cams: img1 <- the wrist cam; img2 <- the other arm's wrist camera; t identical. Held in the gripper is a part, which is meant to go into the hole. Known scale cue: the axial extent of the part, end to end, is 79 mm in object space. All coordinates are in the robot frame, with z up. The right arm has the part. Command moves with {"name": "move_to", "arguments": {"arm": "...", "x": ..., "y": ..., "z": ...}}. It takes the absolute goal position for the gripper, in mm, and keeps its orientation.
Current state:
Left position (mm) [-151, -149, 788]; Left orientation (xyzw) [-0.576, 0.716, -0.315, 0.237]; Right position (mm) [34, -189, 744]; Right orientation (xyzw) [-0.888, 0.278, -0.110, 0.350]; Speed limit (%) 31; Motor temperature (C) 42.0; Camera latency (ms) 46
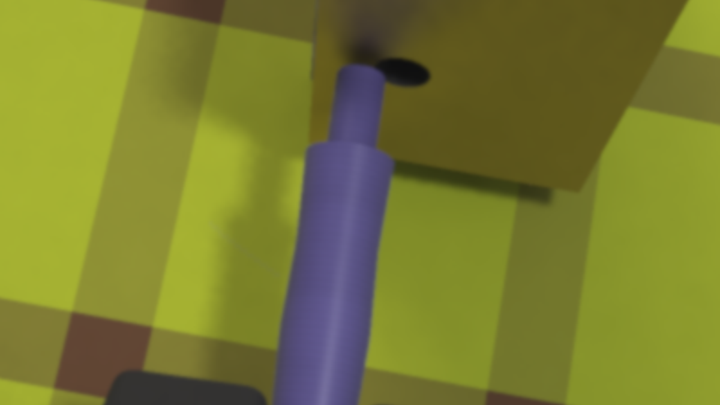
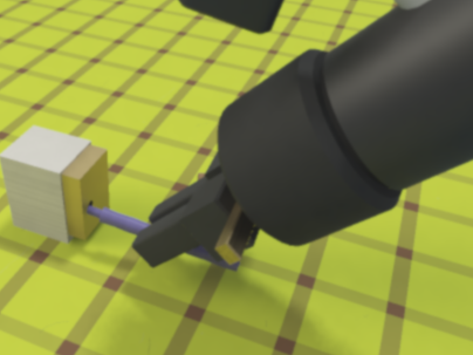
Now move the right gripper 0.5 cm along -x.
{"name": "move_to", "arguments": {"arm": "right", "x": 29, "y": -189, "z": 744}}
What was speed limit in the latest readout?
31%
